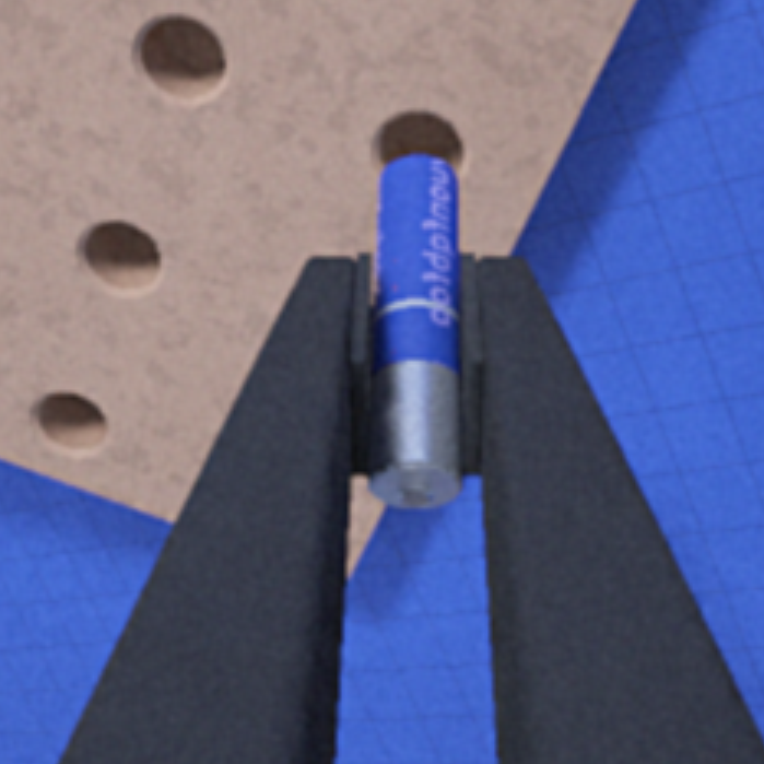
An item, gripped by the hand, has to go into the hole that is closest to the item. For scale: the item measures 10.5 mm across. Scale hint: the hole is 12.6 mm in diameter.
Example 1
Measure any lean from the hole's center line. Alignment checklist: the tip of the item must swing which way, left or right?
right

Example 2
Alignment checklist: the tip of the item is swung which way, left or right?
left

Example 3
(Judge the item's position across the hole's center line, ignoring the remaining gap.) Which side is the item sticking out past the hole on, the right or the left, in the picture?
right

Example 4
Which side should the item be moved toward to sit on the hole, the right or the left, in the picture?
left

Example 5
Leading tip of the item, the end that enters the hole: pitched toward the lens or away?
Toward the lens

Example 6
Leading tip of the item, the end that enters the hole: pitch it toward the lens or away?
Away

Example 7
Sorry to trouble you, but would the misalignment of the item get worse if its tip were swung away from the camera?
No

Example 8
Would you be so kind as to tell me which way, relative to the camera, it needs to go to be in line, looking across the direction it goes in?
Away from the camera

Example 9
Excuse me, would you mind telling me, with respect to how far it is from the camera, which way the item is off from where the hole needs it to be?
Too near the camera

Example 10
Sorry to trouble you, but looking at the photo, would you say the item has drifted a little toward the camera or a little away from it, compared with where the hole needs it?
toward
